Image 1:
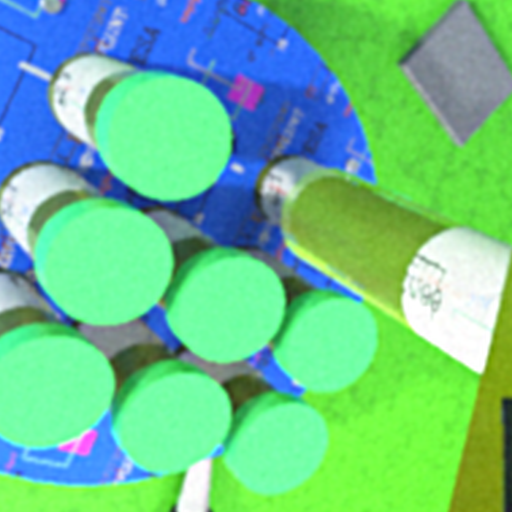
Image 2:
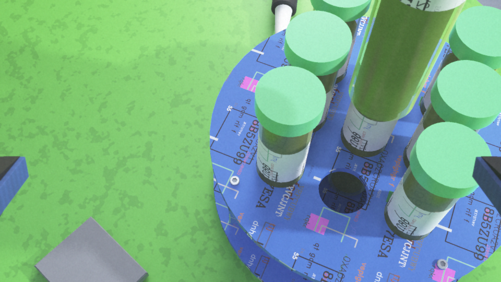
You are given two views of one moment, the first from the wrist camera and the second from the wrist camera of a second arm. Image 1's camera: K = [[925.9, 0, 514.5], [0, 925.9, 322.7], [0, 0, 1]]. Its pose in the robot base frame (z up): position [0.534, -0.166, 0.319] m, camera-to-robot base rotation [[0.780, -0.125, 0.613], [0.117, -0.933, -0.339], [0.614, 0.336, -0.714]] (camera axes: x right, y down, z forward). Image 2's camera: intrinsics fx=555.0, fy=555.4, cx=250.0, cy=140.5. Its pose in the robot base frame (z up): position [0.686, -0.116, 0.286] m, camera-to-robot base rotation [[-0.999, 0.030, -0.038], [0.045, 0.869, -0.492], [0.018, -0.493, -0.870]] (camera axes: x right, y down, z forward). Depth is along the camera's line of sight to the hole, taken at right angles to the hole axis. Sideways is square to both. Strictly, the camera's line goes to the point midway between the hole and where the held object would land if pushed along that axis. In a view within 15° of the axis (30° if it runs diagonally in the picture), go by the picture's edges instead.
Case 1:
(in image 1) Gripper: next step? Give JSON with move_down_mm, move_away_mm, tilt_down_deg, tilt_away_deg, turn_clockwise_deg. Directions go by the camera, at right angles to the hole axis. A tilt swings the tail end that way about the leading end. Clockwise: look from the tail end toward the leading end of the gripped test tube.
{"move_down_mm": 0.0, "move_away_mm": 0.0, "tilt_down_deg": 0, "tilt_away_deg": 0, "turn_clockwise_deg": 0}
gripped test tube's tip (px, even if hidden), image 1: [324, 214]
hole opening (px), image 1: [199, 147]
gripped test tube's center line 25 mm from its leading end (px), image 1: [379, 244]
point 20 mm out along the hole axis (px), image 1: [226, 161]
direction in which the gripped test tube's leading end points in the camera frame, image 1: [-0.61, -0.34, 0.71]
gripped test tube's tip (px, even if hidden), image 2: [381, 94]
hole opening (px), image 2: [343, 190]
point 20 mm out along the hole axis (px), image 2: [351, 171]
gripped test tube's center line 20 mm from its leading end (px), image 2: [395, 58]
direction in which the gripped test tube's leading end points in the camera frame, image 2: [-0.02, 0.49, 0.87]
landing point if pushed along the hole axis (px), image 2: [343, 190]
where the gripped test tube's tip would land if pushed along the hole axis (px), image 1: [199, 147]
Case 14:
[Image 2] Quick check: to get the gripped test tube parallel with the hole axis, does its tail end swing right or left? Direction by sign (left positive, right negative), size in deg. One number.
0
